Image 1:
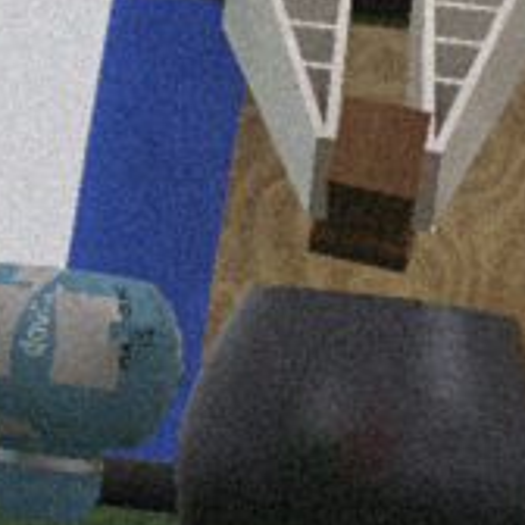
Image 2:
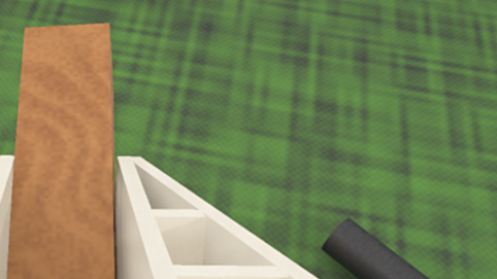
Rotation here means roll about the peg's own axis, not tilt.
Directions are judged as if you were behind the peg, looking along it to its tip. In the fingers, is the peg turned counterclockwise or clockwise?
Counterclockwise
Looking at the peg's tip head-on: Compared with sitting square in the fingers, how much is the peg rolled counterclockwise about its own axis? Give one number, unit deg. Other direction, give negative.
-6
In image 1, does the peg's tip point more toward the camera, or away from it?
Toward
